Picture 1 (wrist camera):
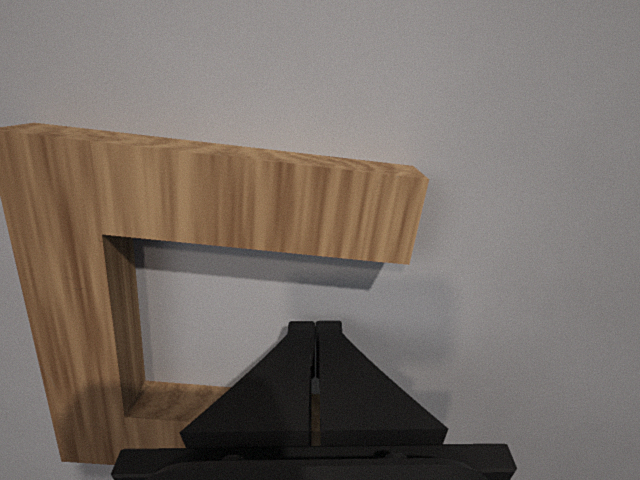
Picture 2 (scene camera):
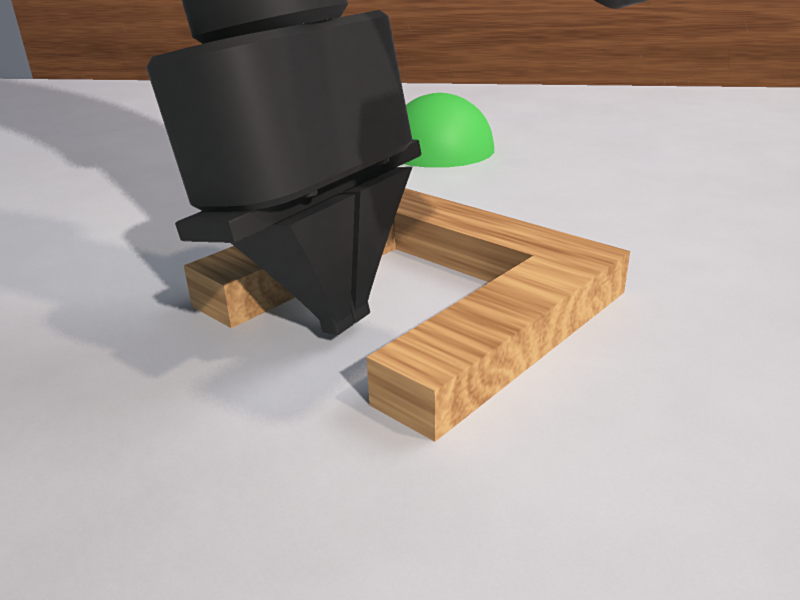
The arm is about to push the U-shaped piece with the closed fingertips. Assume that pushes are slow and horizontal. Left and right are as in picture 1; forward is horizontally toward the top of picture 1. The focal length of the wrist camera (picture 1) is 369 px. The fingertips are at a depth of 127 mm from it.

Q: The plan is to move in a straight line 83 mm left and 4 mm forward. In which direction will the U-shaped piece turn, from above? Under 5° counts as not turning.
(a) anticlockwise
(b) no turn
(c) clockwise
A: b
